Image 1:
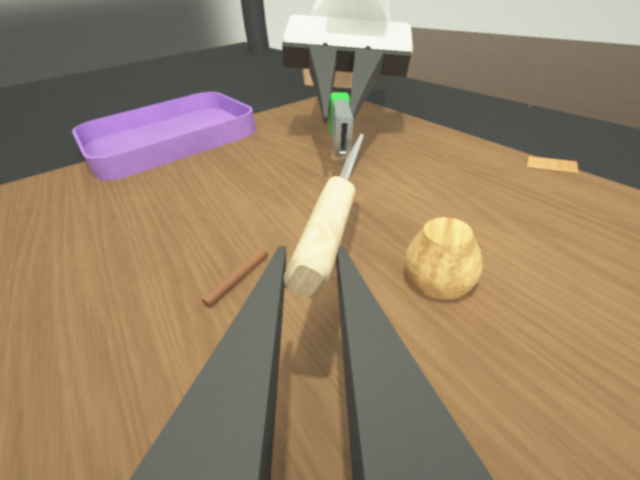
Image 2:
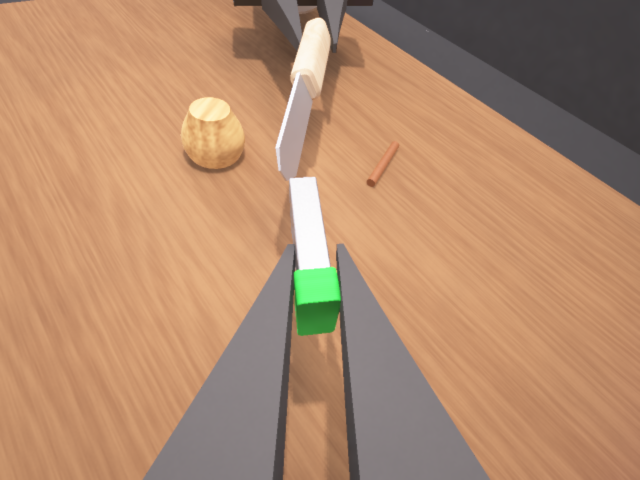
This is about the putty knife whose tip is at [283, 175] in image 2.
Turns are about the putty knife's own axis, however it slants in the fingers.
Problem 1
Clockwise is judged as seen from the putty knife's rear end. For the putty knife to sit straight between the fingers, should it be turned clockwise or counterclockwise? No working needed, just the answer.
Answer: counterclockwise
